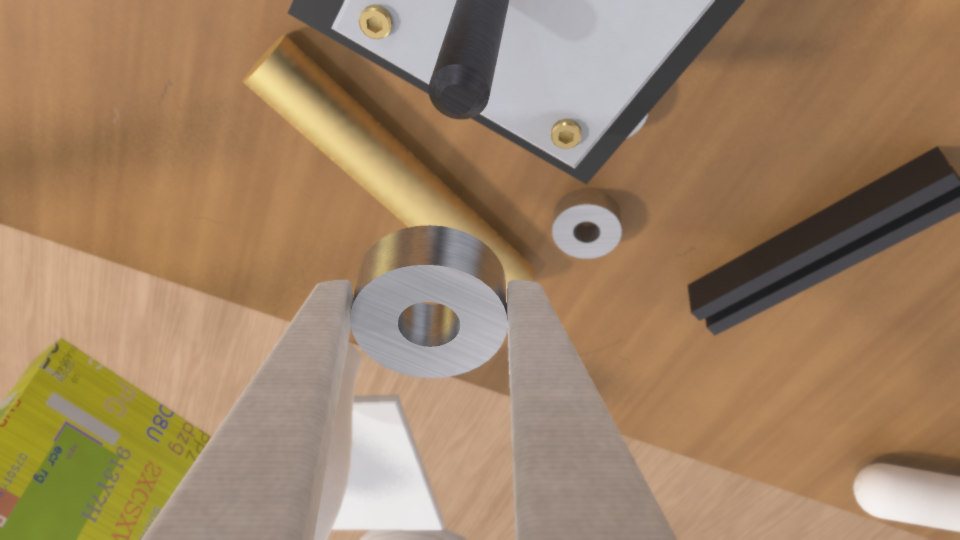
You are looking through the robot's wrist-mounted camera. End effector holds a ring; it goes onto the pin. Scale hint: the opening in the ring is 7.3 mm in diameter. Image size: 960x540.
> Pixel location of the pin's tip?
(457, 99)
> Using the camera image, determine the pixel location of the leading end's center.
(431, 282)
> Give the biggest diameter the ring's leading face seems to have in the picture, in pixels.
148 px
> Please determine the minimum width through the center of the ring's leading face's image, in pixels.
110 px
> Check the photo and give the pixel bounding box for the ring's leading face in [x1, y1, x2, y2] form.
[357, 224, 505, 334]
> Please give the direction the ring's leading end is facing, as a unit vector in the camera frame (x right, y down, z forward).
[0.00, -0.65, 0.76]
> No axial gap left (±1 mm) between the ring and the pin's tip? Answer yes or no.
no
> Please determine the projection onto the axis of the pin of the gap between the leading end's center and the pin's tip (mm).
4.3 mm
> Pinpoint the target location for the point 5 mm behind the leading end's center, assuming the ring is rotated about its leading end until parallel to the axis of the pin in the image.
(425, 310)
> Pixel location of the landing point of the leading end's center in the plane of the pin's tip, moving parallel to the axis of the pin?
(437, 260)
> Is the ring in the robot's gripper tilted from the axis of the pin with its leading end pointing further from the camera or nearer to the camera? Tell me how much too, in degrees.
further, 2°
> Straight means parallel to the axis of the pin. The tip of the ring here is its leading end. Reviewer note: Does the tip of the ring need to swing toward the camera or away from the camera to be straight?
The tip needs to swing 2° toward the camera.
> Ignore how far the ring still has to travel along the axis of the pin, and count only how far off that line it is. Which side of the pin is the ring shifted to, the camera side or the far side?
The far side, 23.1 mm.
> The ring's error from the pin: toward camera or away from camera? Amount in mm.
Away from camera, 23.1 mm.
